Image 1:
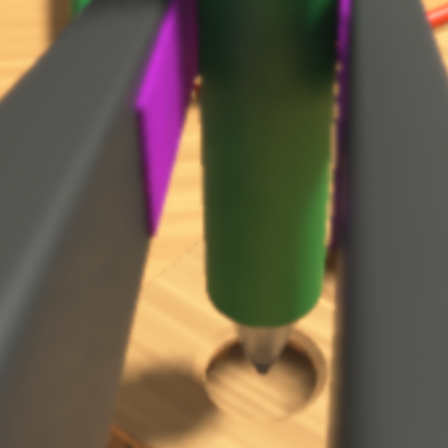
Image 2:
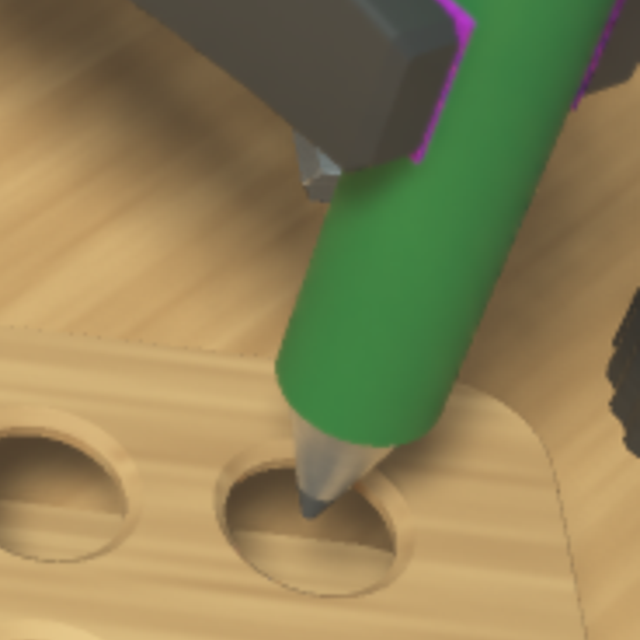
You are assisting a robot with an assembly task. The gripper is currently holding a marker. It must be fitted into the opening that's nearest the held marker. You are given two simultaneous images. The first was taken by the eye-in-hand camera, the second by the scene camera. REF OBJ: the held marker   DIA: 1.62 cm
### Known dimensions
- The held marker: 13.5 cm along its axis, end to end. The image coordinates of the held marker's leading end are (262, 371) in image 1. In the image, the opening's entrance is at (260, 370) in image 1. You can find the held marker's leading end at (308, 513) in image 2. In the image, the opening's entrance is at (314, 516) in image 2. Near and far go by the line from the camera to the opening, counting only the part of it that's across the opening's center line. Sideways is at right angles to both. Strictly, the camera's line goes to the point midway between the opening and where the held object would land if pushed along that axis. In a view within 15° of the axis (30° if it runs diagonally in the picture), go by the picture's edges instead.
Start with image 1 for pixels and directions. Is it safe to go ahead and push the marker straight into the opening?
Yes. It's lined up and straight, so guide it straight in.
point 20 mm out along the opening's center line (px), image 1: (259, 285)
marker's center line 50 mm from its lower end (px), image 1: (266, 122)
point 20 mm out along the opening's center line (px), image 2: (365, 388)
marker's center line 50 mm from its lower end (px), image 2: (442, 165)
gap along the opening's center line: 0 mm
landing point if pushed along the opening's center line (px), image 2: (308, 514)
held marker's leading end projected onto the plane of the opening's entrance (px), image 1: (262, 372)

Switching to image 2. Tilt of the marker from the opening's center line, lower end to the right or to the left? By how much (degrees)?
0 degrees
